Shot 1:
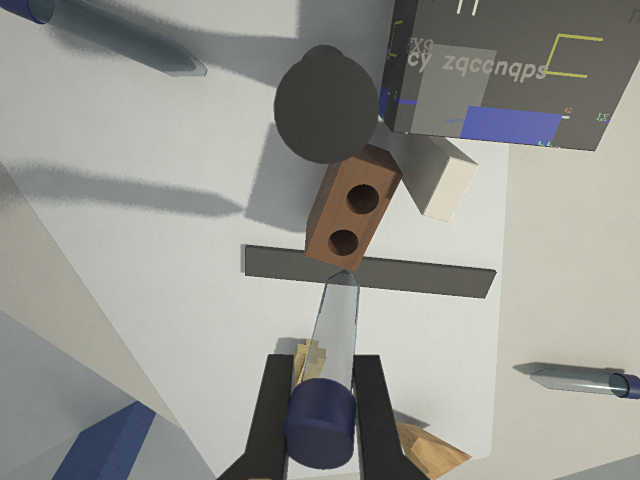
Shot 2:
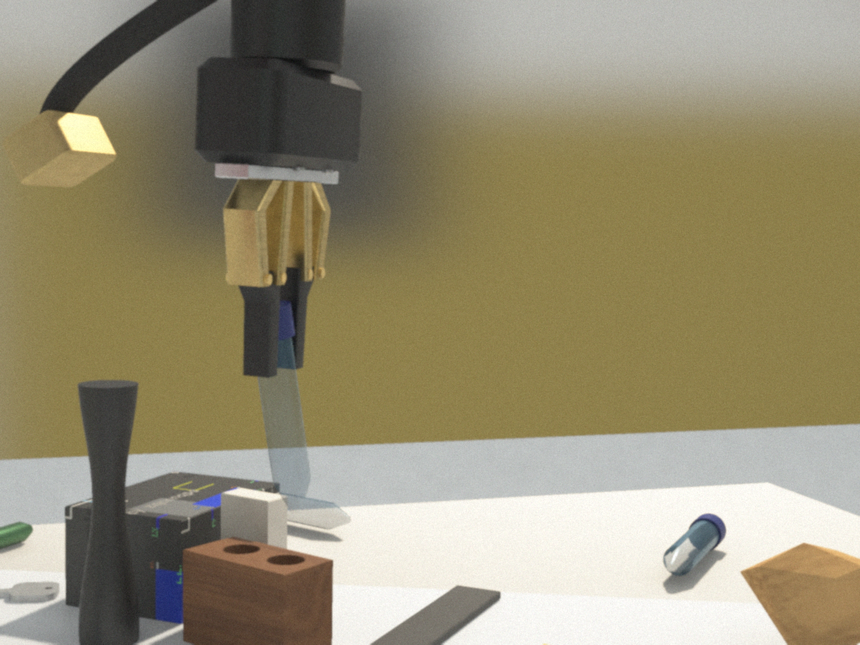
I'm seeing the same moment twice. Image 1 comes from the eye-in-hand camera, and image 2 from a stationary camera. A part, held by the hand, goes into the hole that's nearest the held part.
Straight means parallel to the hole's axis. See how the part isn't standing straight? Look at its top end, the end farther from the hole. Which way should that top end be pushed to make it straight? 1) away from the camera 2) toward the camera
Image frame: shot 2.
1
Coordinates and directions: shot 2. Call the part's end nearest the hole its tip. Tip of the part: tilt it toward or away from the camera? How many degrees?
Toward, 5°
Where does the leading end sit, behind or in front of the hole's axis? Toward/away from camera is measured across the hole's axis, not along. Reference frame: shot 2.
In front
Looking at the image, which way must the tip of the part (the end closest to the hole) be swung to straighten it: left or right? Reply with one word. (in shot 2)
left
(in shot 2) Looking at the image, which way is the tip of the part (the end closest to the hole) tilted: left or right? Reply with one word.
right
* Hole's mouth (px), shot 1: (343, 243)
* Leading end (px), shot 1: (344, 273)
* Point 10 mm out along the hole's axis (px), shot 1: (344, 252)
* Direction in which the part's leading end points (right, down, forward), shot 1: [0.15, -0.41, 0.90]
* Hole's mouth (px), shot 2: (285, 559)
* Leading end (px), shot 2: (296, 512)
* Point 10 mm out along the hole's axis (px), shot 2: (286, 538)
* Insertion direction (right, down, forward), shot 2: [-0.02, 1.00, 0.09]
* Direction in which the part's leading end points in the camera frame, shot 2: [0.11, 0.97, 0.19]
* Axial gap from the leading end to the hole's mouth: 22.8 mm
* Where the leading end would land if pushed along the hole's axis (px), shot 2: (296, 561)
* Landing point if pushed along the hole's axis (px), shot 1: (342, 250)
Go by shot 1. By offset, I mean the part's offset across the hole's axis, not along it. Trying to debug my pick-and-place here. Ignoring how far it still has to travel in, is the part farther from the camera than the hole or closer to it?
Farther
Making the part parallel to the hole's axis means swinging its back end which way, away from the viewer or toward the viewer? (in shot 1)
Away
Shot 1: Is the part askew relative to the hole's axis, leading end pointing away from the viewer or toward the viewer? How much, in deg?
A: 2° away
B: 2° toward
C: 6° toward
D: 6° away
D
